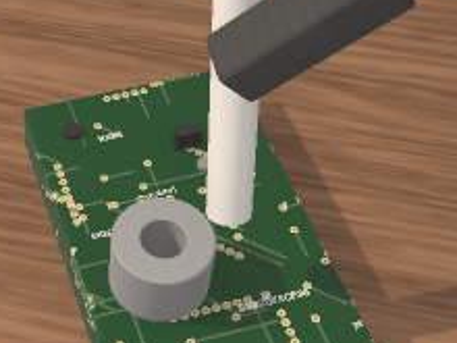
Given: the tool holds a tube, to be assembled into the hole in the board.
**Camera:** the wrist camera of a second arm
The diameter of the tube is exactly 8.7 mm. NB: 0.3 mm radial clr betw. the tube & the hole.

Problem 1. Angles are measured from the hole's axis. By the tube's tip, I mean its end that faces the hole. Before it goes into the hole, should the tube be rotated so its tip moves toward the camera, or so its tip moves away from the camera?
It should be rotated so its tip moves away from the camera.
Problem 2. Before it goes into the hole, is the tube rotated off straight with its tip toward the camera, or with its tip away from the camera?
It's rotated with its tip toward the camera.
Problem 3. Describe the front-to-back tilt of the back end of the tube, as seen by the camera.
Leaning away from the camera
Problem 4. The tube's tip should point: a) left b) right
a
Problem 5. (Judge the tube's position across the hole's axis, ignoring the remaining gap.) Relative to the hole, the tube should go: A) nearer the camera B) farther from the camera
A
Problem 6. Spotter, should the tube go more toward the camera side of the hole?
Yes
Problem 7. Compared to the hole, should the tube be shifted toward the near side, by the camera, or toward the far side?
Toward the near side, 4.0 mm.
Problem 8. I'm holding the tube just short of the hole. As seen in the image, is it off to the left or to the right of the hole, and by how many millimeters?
To the right, 11.5 mm
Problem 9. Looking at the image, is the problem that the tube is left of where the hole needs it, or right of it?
It's right of it.
